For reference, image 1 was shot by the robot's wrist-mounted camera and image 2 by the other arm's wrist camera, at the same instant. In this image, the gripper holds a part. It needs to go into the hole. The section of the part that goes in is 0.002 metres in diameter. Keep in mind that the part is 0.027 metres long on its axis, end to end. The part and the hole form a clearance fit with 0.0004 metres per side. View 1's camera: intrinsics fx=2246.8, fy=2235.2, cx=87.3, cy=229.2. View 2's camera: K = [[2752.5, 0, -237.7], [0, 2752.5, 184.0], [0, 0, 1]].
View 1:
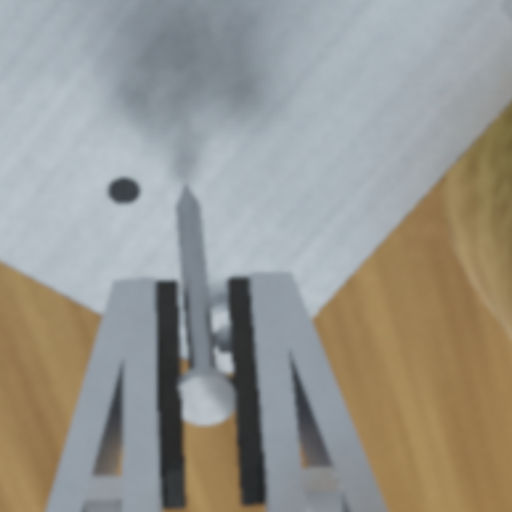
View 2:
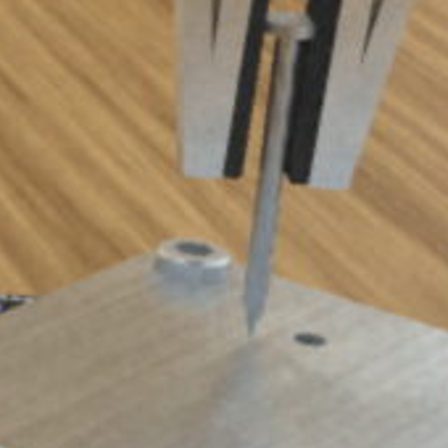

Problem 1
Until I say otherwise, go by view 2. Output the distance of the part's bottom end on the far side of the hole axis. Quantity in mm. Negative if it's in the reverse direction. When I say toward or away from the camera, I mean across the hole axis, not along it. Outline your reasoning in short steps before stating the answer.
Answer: View 2: tip at (250, 333), hole at (309, 339)
View 1: tip at (186, 186), hole at (124, 191)
Let g be the gap along the axis, d the offset away from view 2's camera, and s the offset to the right in view 2
s ≈ -4.8 mm
In view 2 it looks -0.3 mm out along the axis: 0.94 g + 0.35 d = -0.3
In view 1 it looks -0.4 mm out along the axis: 0.56 g + 0.82 d - 0.12 s = -0.4
Solving: g = 0.2 mm, d = -1.3 mm
Answer: -1.3
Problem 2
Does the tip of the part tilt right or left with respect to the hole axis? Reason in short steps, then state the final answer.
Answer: Tip at (250, 333)
20 mm back along its center line: (280, 100)
If it were straight, that would be at (287, 101)
The difference has a component of 7.1 px left
At about 12.77 px/mm, that's 7.1 / 12.77 = 0.6 mm
Its tail end leans asin(0.6 / 20) = 2° that way, so its tip points right
Answer: right
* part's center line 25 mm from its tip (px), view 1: (204, 384)
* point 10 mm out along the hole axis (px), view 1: (124, 264)
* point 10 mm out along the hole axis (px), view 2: (328, 225)
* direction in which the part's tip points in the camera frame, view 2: [-0.06, 0.95, 0.32]
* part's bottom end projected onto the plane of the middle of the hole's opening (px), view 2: (250, 335)
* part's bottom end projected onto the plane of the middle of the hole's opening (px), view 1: (186, 184)
